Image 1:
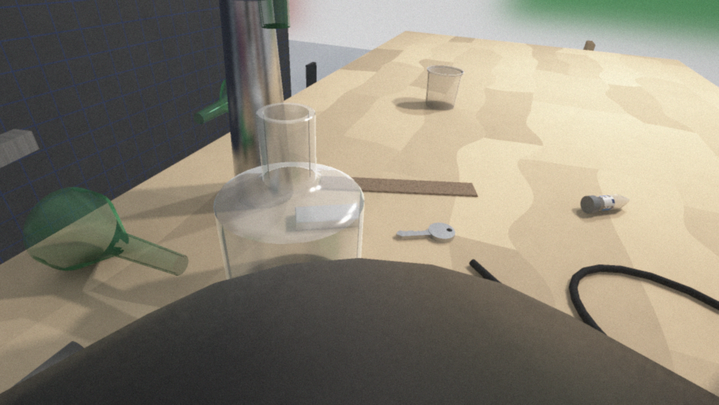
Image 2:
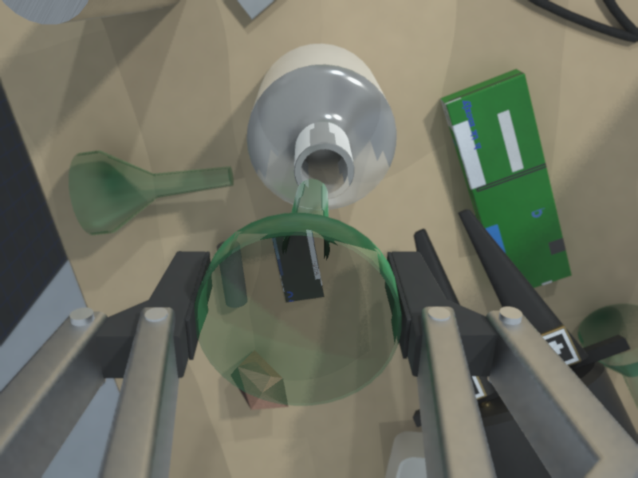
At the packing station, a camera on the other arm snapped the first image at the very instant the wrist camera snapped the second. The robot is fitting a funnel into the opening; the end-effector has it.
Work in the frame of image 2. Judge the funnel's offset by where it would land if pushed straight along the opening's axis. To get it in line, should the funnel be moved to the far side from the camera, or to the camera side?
To the far side from the camera, 3.6 mm.

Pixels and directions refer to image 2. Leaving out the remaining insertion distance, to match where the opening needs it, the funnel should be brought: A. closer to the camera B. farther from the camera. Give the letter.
B

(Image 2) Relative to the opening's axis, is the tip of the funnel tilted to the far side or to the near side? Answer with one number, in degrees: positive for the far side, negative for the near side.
1

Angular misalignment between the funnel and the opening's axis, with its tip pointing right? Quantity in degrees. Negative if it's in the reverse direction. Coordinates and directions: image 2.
3

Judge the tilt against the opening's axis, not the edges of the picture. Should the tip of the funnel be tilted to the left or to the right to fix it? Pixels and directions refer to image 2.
The tip should be tilted to the left.
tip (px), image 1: (276, 27)
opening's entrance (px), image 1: (286, 111)
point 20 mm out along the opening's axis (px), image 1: (283, 62)
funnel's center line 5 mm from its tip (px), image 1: (274, 12)
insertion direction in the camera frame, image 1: [-0.04, 0.84, 0.54]
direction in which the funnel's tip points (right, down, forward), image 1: [-0.01, 0.86, 0.51]
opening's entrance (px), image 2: (324, 171)
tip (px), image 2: (312, 193)
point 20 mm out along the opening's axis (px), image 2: (325, 190)
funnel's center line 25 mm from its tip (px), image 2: (308, 223)
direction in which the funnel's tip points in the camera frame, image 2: [0.03, -0.43, 0.90]
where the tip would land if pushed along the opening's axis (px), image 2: (311, 163)
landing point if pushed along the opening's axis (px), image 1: (281, 107)
